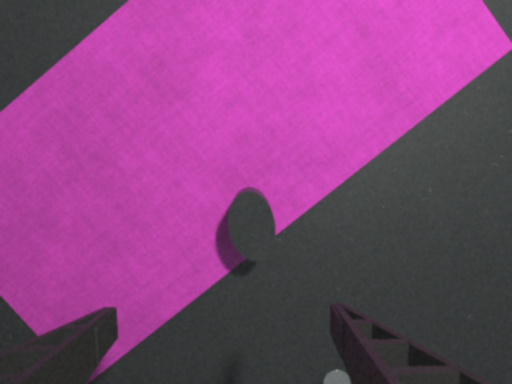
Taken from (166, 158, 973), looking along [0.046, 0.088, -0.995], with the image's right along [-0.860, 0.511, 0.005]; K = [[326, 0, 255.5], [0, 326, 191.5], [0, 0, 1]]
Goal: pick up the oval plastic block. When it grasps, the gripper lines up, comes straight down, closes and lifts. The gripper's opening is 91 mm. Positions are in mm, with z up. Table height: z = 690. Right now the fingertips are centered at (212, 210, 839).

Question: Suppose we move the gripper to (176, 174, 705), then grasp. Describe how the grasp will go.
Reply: A finger catches its edge, and pushes it aside.

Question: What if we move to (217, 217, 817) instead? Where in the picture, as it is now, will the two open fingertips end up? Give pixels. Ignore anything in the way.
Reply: (135, 317) and (317, 313)

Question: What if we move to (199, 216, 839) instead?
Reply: (149, 318) and (361, 314)

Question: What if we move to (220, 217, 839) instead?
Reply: (110, 345) and (321, 341)
